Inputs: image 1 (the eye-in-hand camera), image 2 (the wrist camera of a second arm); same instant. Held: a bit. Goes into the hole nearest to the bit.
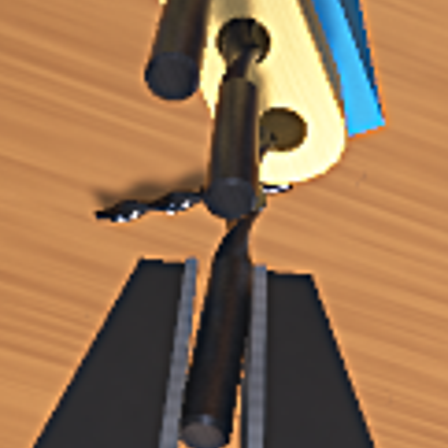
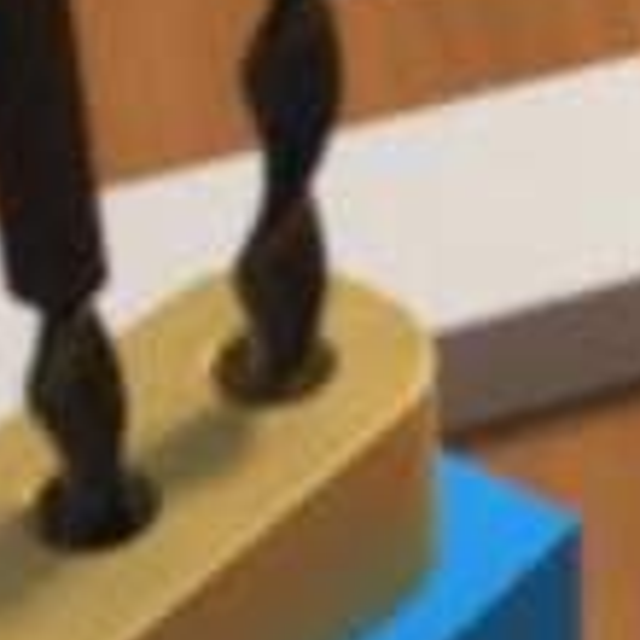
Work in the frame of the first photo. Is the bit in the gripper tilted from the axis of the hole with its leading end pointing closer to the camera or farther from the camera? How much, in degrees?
closer, 5°
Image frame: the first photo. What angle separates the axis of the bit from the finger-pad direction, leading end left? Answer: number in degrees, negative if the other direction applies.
-4
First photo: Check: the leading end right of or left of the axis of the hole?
left
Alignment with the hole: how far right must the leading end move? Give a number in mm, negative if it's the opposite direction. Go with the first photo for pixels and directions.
+3.8
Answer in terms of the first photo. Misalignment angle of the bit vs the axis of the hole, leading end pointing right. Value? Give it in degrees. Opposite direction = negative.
+5
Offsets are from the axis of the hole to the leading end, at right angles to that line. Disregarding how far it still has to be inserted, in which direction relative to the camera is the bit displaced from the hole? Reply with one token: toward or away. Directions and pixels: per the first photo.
toward
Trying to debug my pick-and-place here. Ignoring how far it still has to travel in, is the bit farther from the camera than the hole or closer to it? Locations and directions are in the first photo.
Closer
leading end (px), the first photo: (258, 132)
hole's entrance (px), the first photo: (280, 130)
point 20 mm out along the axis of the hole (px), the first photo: (280, 195)
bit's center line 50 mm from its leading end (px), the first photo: (217, 357)
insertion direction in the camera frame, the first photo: [0.03, -0.46, 0.89]
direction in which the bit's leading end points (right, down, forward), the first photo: [0.12, -0.53, 0.84]
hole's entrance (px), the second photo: (270, 364)
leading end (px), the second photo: (274, 366)
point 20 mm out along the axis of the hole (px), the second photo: (248, 131)
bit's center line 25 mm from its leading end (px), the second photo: (291, 72)
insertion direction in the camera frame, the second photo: [-0.01, 0.73, 0.68]
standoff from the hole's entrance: 3.1 mm
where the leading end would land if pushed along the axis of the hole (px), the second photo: (277, 401)
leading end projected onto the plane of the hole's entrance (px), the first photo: (259, 123)
